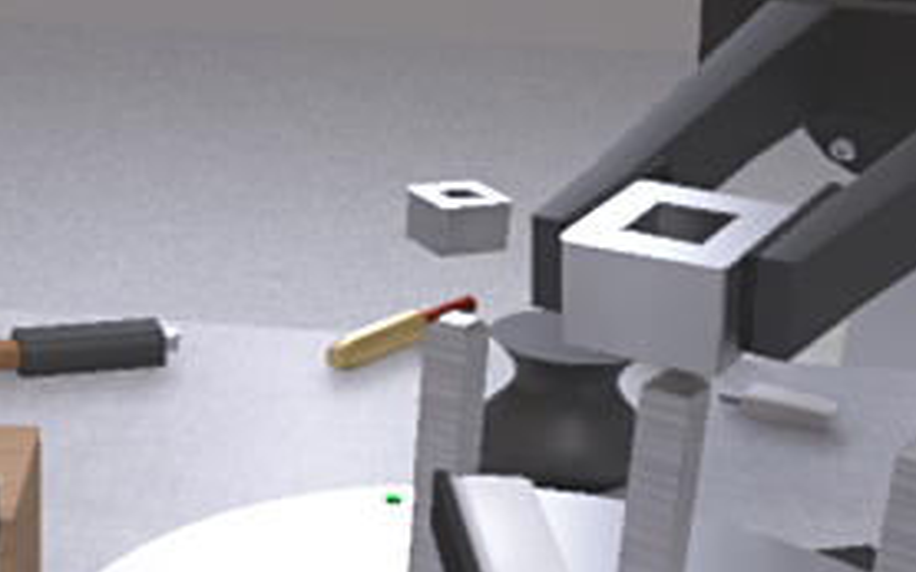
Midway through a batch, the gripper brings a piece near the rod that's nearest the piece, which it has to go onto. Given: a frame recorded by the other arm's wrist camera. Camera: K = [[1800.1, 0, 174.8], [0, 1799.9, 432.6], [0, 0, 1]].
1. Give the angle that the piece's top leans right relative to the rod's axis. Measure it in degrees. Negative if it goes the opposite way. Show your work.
Leading end at (675, 327)
10 mm back along its center line: (677, 270)
If it were straight, that would be at (683, 268)
The difference has a component of 5.5 px left
At about 6.56 px/mm, that's 5.5 / 6.56 = 0.8 mm
Its top leans asin(0.8 / 10) = 5° that way, so its leading end points right
=> -5
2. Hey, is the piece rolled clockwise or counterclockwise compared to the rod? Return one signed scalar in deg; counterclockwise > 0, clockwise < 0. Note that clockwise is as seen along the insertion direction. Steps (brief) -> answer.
Across its leading end, its midline runs from (599, 311) to (756, 345)
Matched to the rod, that would run from (599, 311) to (756, 345)
So it's rolled about 0°
=> 0
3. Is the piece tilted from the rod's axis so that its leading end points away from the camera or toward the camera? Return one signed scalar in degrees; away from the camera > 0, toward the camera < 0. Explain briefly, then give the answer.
If it were straight, the piece would be seen about 72° from end-on
It's seen about 65° from end-on
Its top leans 72 - 65 = 7° toward the camera, so its leading end points away from the camera
=> 7
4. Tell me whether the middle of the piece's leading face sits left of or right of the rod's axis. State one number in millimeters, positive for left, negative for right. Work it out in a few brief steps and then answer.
Leading end at (675, 327), rod at (677, 375)
Gap along the axis ≈ 7.1 mm
Pushed straight on, it lands at (669, 369)
Its miss has a component of 8.8 px left
Scale that way ≈ 6.44 px/mm
Offset = 8.8 / 6.44 = 1.4 mm
=> 1.4
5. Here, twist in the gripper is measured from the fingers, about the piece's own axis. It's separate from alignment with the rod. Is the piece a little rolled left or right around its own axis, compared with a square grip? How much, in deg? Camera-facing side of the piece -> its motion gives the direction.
0 degrees
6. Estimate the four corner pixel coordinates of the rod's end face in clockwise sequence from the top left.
(656, 375), (670, 367), (699, 375), (685, 383)
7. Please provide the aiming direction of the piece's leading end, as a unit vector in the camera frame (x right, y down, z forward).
[0.10, 0.88, 0.47]
